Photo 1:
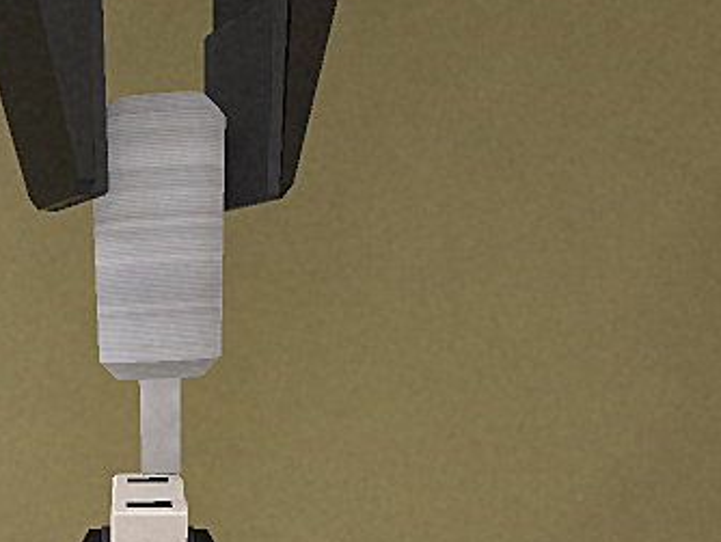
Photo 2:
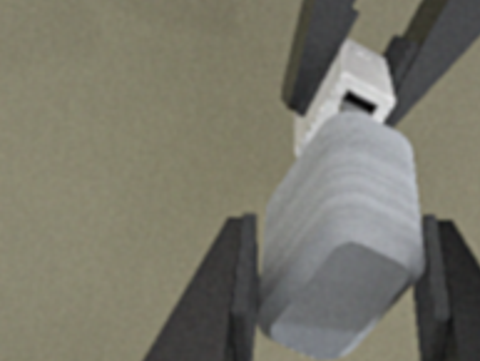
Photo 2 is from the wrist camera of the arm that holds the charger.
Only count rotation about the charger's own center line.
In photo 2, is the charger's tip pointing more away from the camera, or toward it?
away
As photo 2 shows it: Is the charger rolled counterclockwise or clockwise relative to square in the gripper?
clockwise
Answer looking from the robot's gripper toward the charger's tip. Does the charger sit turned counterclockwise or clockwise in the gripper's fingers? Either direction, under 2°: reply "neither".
clockwise
